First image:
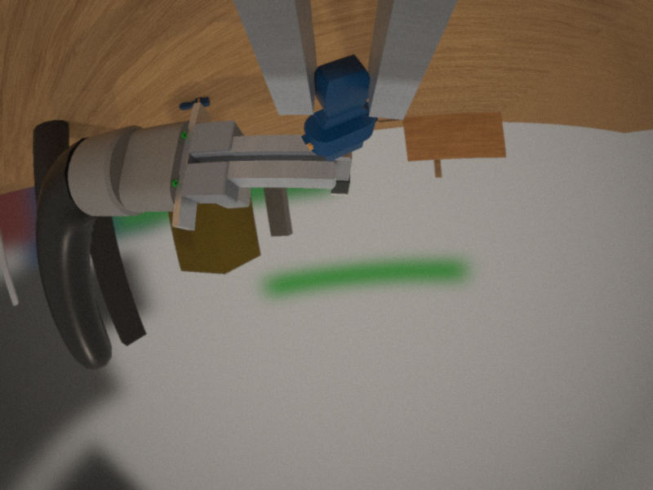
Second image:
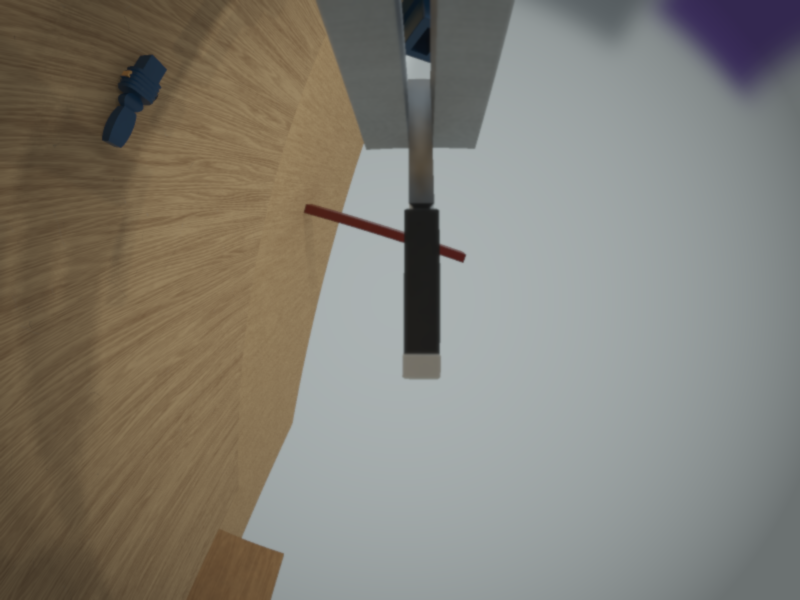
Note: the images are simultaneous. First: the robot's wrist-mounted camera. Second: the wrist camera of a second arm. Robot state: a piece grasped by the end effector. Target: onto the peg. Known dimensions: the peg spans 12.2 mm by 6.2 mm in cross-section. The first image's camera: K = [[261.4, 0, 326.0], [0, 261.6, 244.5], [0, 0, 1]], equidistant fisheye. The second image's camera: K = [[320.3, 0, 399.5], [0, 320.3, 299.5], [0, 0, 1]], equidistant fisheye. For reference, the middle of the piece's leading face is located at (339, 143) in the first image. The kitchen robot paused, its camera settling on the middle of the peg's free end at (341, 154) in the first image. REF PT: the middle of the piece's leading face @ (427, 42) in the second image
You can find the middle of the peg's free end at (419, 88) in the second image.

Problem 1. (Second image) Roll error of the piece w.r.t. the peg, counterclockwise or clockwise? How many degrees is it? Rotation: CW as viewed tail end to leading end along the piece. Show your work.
Across its leading end, its midline runs from (409, 35) to (444, 48)
Matched to the peg, that would run from (407, 42) to (447, 42)
So it's rolled about 29° counterclockwise
Answer: counterclockwise, 29°
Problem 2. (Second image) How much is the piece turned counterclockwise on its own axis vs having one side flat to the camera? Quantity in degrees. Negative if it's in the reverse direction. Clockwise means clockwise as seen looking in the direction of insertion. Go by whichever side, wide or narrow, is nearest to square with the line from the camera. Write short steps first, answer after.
Across its leading end, its midline runs from (409, 35) to (444, 48)
Square to the camera, that would run from (407, 42) to (447, 41)
So it's rolled about 31° counterclockwise
Answer: 31
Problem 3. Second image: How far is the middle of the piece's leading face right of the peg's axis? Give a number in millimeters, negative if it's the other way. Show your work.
Leading end at (427, 42), peg at (419, 88)
Gap along the axis ≈ 21.4 mm
Pushed straight on, it lands at (429, 85)
Its miss has a component of 10.9 px right
Scale that way ≈ 3.31 px/mm
Offset = 10.9 / 3.31 = 3.3 mm
Answer: 3.3
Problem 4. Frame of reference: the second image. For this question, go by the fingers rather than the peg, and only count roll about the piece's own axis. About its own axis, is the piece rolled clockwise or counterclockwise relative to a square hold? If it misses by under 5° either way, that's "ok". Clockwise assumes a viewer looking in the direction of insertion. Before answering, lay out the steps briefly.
Across its leading end, its midline runs from (409, 35) to (444, 48)
Square in the fingers, that would run from (407, 42) to (447, 42)
So it's rolled about 29° counterclockwise
Answer: counterclockwise
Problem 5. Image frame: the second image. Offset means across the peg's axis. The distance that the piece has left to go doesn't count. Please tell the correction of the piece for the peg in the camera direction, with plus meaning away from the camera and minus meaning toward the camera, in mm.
+1.1 mm
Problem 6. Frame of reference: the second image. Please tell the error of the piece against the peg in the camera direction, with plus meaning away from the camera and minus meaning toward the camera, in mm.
-1.1 mm
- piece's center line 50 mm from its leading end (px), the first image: (341, 81)
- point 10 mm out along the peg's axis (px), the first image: (341, 147)
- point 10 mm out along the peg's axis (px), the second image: (418, 66)
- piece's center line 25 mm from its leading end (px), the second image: (424, 4)
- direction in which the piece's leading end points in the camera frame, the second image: [-0.01, 1.00, -0.05]
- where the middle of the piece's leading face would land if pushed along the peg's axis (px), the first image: (339, 159)
